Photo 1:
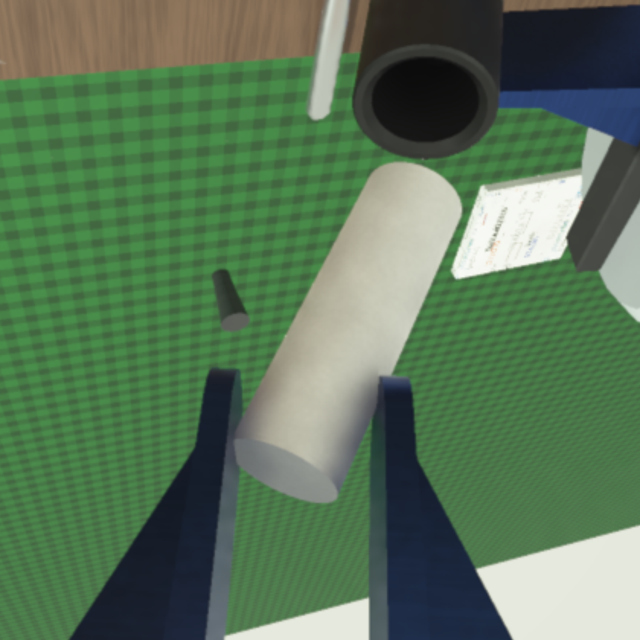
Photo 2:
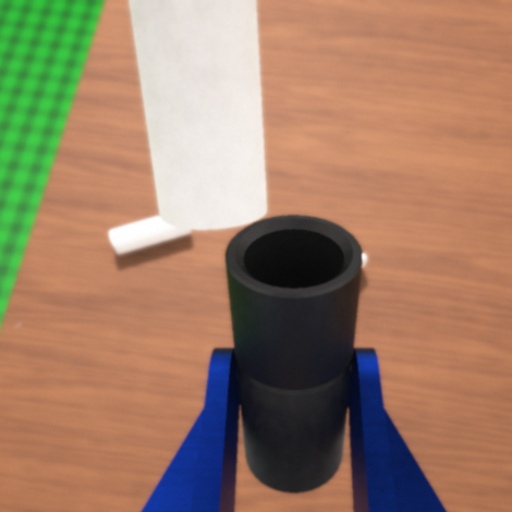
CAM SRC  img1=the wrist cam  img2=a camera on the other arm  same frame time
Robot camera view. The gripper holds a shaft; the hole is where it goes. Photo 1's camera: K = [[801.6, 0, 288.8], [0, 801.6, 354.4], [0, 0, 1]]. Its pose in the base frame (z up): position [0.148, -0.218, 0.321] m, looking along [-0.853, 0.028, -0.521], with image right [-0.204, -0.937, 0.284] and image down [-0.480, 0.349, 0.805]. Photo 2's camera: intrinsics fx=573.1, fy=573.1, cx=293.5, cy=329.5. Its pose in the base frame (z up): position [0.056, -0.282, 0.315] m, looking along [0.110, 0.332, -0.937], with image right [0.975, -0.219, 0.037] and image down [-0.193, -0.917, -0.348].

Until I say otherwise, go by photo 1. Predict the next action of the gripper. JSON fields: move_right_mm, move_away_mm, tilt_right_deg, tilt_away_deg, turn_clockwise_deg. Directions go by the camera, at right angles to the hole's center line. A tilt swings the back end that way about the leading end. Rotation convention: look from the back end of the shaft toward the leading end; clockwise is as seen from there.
{"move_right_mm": 0.0, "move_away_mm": -10.8, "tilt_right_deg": 15, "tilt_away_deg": -1, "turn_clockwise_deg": 0}
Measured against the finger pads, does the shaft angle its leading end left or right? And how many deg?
Right, 21°
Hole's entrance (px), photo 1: [423, 108]
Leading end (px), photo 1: [413, 200]
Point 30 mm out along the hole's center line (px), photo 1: [404, 282]
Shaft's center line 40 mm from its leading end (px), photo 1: [301, 431]
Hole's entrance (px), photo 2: [293, 250]
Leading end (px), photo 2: [213, 212]
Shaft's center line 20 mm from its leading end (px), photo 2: [197, 47]
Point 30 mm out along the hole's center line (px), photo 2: [293, 23]
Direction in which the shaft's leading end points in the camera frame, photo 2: [0.03, 0.88, 0.48]
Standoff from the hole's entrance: 6.9 mm
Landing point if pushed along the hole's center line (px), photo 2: [218, 253]
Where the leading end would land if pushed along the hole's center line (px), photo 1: [417, 165]
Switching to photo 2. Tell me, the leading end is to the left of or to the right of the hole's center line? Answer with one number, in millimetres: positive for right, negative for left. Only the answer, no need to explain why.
-10.8
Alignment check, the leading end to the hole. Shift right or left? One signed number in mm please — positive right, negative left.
+10.8
